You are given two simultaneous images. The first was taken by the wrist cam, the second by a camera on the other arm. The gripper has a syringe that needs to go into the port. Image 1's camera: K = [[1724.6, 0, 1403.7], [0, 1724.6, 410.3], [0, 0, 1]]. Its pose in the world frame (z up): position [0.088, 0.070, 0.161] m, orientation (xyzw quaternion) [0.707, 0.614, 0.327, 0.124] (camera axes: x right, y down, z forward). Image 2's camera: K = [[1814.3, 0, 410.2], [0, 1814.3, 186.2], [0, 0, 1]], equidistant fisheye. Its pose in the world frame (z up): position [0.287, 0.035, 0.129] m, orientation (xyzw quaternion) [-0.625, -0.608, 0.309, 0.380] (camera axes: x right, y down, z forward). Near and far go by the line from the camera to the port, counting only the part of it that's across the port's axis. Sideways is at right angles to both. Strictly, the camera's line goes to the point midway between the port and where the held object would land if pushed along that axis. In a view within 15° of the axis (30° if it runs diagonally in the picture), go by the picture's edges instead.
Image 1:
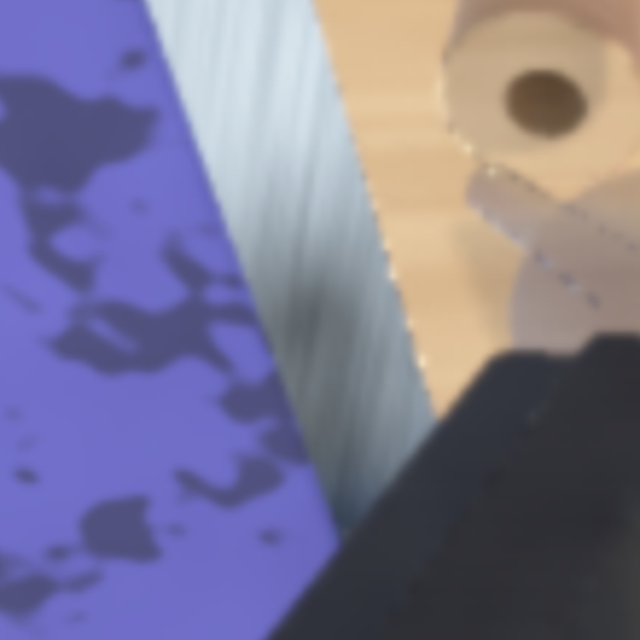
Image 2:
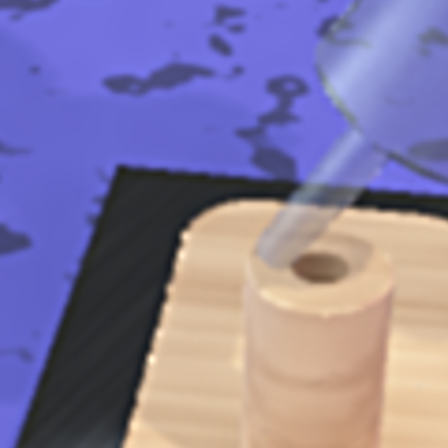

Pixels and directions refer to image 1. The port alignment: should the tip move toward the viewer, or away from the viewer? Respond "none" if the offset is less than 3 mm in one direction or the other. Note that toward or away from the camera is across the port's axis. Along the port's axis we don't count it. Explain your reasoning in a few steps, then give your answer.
Image 1: tip at [491, 188], port at [545, 104]
Image 2: tip at [272, 255], port at [320, 267]
Let g be the gap along the axis, d the offset away from image 1's camera, and s the offset to the right in image 1
s ≈ -2.5 mm
In image 1 it looks 6.8 mm out along the axis: 0.44 g + 0.9 d + 0.02 s = 6.8
In image 2 it looks 0.8 mm out along the axis: 0.83 g - 0.52 d - 0.21 s = 0.8
Solving: g = 3.9 mm, d = 5.7 mm
Final answer: toward
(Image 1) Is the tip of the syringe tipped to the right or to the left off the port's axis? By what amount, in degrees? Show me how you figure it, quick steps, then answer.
Tip at [491, 188]
10 mm back along its center line: [565, 240]
If it were straight, that would be at [478, 259]
The difference has a component of 82.9 px to the right
At about 16.37 px/mm, that's 82.9 / 16.37 = 5.1 mm
Its rear end leans asin(5.1 / 10) = 31° that way, so its tip points to the left
Final answer: left, 31°
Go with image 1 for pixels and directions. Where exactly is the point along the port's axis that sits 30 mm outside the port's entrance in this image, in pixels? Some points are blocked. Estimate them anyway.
[512, 324]
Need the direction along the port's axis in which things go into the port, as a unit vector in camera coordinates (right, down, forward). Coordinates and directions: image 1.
[-0.31, -0.58, 0.76]
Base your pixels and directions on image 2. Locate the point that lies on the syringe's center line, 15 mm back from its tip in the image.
[368, 143]
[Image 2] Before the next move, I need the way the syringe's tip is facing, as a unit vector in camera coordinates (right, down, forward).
[-0.60, 0.67, 0.44]
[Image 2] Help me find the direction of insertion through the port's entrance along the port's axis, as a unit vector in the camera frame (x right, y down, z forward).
[-0.08, 0.85, 0.52]
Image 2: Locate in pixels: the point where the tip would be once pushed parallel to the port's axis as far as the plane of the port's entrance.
[270, 290]
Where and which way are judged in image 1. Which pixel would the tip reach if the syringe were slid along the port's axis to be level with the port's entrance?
[496, 163]
